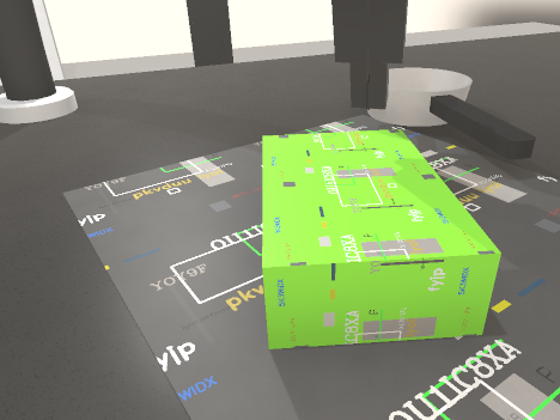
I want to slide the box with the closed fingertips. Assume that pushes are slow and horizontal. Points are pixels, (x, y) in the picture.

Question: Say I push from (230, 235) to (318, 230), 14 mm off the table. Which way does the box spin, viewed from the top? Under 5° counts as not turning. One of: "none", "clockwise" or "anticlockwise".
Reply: none
